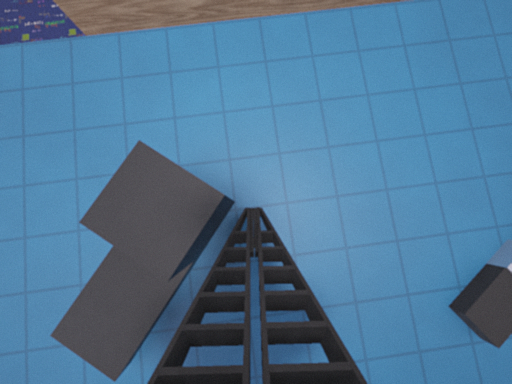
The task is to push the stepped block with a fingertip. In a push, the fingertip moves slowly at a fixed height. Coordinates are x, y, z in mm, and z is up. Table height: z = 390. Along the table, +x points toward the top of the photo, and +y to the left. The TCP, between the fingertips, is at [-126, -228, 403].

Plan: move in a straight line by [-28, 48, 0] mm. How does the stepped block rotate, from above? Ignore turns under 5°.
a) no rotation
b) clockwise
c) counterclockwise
a
